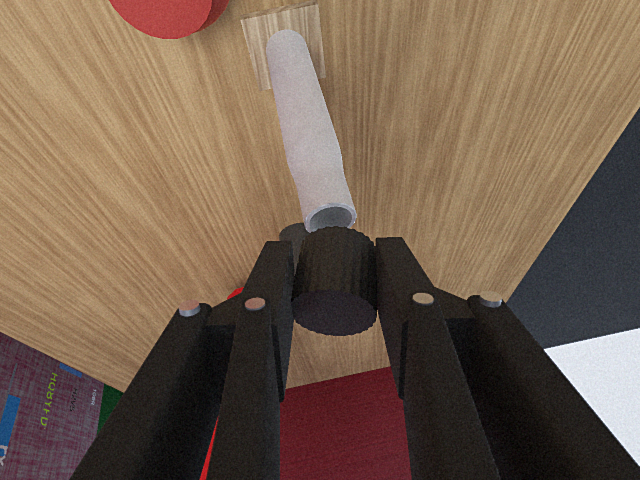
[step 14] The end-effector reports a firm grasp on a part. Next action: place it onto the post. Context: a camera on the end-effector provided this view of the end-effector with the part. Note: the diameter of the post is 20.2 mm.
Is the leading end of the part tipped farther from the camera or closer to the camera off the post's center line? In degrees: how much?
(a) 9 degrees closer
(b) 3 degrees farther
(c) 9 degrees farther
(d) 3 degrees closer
c
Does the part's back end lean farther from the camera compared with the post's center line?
no
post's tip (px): (330, 221)
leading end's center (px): (338, 252)
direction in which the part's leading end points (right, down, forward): [0.11, -0.74, 0.67]
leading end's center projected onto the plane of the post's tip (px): (330, 220)
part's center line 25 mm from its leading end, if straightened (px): (355, 317)
